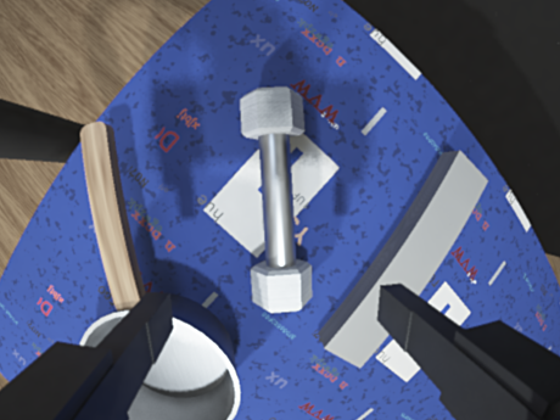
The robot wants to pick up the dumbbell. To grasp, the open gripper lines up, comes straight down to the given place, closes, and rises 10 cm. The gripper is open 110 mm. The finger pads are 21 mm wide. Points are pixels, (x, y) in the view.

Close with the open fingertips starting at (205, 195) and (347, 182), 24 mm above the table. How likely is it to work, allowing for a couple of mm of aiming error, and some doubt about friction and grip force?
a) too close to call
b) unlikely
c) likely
a
